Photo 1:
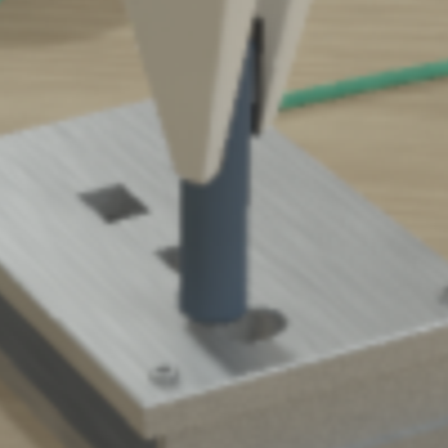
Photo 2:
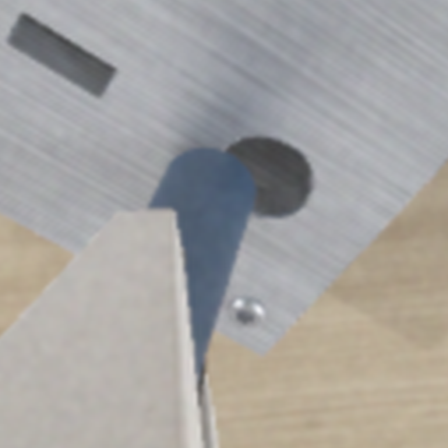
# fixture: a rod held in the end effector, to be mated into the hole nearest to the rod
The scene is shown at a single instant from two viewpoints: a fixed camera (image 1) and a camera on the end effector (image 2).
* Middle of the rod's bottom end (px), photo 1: [212, 315]
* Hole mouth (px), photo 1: [250, 324]
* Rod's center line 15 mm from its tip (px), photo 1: [214, 210]
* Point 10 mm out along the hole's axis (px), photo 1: [245, 257]
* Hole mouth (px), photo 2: [264, 178]
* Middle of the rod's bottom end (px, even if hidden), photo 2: [210, 185]
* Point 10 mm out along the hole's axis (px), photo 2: [246, 239]
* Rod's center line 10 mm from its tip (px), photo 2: [190, 235]
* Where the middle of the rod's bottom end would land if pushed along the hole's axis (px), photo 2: [212, 181]
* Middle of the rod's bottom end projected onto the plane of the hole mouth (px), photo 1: [212, 319]
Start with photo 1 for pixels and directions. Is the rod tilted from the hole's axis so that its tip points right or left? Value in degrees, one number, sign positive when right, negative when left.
-5
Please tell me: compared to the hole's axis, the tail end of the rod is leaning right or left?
Right
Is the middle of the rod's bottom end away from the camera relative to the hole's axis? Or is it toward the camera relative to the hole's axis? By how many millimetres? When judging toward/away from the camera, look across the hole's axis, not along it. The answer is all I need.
Away, 2.2 mm
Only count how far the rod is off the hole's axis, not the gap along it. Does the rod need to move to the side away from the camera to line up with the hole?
No
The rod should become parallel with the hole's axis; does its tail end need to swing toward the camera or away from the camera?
Toward
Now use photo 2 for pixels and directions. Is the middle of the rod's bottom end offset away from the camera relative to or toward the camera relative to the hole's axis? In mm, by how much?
Away, 2.4 mm
